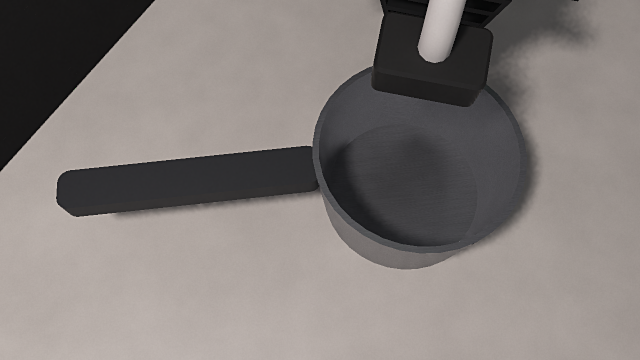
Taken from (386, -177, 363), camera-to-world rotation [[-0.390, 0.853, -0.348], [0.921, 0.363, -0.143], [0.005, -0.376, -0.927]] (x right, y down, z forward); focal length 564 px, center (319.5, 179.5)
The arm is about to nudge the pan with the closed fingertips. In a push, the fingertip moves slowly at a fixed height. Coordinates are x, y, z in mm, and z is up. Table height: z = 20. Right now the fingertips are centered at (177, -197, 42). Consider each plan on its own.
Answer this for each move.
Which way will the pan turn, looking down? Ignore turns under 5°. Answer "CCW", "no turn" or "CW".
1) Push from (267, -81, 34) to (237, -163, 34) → CCW
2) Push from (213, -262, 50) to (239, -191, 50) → CW
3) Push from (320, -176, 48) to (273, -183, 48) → no turn
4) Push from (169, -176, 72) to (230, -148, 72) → CW
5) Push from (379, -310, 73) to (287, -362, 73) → CW
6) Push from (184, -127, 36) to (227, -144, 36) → CW
